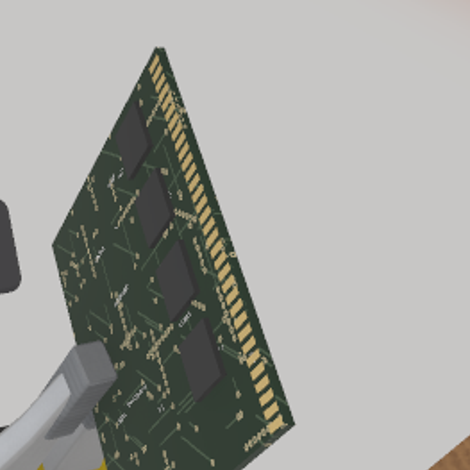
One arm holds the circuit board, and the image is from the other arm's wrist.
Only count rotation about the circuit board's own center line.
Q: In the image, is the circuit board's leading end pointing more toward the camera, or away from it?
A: toward

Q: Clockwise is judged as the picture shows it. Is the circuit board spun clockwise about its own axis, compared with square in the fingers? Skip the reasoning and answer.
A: yes

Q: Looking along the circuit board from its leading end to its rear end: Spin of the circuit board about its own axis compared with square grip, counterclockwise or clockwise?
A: clockwise

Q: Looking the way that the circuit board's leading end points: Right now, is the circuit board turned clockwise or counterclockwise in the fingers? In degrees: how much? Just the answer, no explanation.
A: counterclockwise, 9.8°
